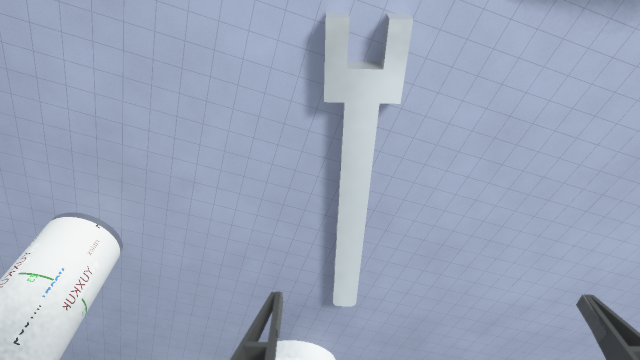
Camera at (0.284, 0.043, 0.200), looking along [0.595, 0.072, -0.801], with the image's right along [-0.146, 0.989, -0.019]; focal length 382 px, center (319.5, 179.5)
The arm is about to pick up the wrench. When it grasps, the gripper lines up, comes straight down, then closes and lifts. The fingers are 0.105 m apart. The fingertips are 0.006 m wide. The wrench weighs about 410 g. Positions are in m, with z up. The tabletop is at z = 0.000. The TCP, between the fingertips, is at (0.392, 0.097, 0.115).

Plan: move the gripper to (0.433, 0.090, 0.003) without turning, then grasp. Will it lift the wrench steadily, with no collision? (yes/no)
yes

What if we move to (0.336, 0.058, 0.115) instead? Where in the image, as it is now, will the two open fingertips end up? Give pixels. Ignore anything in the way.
(154, 151) and (556, 152)

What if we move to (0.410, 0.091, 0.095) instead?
(269, 280) and (516, 282)
